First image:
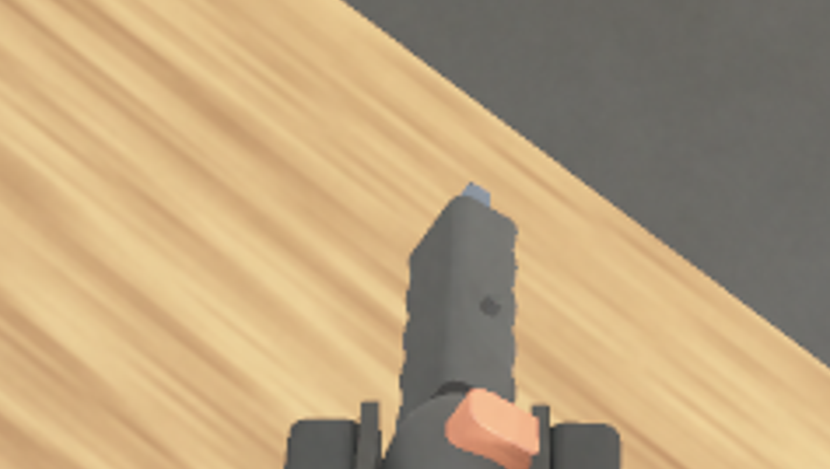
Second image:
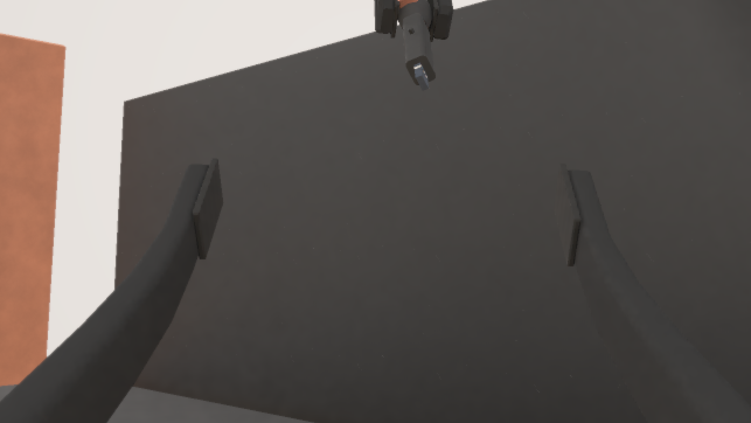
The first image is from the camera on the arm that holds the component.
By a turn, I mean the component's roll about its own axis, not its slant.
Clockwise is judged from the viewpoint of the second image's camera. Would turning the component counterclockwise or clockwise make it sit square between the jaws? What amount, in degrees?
Clockwise, 32°
